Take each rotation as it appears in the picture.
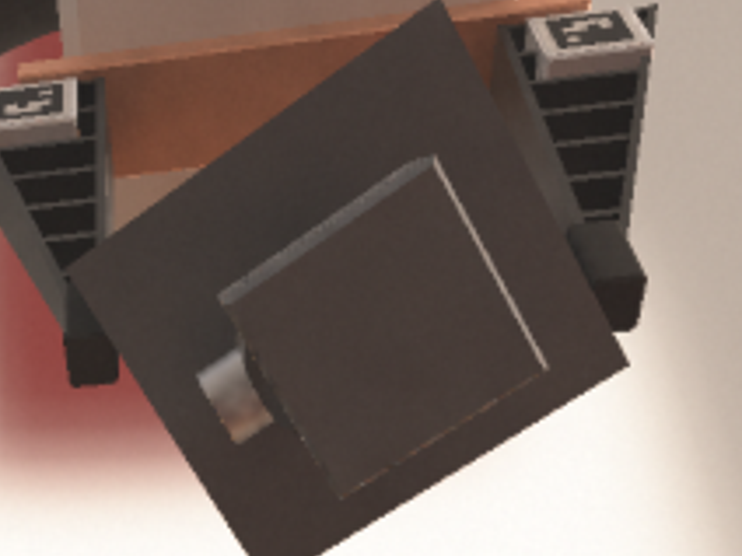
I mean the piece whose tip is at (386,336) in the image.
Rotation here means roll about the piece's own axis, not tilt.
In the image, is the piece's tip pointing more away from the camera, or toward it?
toward
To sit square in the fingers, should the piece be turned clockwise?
yes
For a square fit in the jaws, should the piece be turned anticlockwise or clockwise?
clockwise
